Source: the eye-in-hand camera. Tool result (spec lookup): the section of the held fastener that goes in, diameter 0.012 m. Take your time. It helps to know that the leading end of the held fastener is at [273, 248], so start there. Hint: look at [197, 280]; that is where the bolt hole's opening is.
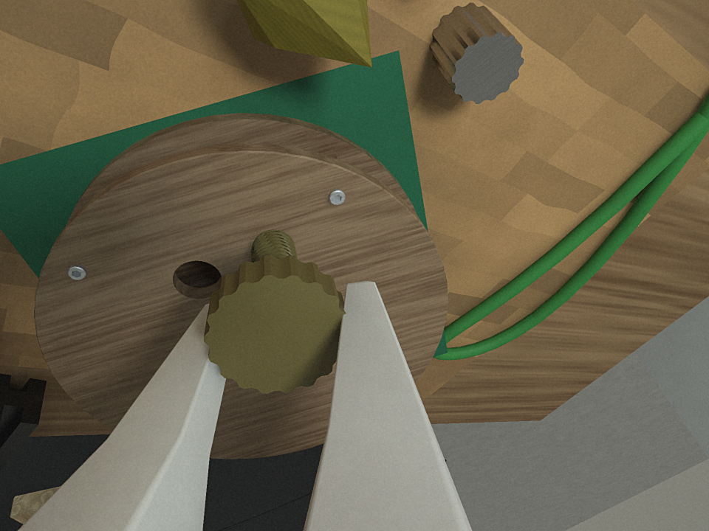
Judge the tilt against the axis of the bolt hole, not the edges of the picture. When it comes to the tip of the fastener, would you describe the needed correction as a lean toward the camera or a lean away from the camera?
Toward
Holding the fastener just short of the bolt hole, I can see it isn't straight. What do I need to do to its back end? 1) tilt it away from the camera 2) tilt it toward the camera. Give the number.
1
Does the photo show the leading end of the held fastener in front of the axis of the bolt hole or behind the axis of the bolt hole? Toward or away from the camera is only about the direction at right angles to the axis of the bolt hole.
in front
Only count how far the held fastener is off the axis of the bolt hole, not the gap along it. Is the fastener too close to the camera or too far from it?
Too close
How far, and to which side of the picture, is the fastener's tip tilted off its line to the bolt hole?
1.8° to the right
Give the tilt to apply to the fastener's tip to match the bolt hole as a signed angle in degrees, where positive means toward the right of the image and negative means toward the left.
-1.8°
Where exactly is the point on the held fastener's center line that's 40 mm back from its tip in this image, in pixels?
[278, 335]
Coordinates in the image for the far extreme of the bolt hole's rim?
[198, 298]
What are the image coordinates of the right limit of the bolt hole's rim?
[222, 280]
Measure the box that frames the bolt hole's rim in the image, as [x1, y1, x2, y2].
[172, 260, 222, 298]
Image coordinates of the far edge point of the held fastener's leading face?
[272, 267]
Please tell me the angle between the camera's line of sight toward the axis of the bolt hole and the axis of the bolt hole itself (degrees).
36.8°
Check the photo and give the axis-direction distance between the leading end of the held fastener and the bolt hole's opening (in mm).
0.9 mm
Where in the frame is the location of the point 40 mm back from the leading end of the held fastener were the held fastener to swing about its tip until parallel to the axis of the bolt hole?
[283, 354]
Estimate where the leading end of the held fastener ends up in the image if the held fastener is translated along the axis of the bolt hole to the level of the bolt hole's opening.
[273, 247]
